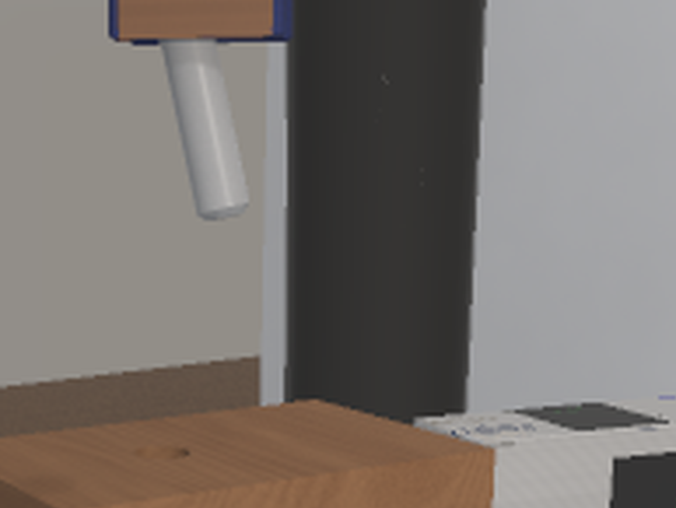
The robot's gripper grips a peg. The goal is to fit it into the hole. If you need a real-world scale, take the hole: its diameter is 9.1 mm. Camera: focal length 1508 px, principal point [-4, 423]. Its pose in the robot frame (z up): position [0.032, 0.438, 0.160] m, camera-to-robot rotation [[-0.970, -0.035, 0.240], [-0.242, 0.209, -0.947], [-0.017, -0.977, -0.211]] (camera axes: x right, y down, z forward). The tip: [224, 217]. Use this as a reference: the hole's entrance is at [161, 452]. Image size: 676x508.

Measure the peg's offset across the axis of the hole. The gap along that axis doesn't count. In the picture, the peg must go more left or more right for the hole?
More left
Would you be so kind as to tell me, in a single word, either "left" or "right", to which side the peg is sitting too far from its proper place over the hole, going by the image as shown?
right
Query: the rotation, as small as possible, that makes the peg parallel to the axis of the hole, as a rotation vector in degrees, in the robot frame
[-6, -13, 0]
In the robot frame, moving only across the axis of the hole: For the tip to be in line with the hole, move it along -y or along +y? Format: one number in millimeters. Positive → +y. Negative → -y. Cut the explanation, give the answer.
11.5
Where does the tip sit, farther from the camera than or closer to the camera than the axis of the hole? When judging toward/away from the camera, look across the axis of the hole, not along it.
farther
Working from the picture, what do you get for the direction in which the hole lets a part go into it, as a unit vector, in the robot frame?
[0.00, 0.00, -1.00]
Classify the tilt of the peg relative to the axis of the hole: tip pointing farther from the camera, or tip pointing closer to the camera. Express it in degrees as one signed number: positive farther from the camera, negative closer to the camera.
-7
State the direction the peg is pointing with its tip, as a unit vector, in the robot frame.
[-0.23, 0.10, -0.97]
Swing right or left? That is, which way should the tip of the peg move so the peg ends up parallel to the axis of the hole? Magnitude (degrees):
left, 12°
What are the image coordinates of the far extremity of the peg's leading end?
[224, 218]
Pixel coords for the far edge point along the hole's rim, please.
[162, 446]
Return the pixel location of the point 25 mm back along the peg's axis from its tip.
[192, 62]
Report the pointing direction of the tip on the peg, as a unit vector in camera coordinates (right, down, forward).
[0.21, 0.98, 0.05]
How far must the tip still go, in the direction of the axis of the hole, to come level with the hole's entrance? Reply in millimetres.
36.2 mm
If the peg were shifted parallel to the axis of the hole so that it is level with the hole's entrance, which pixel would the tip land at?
[221, 438]
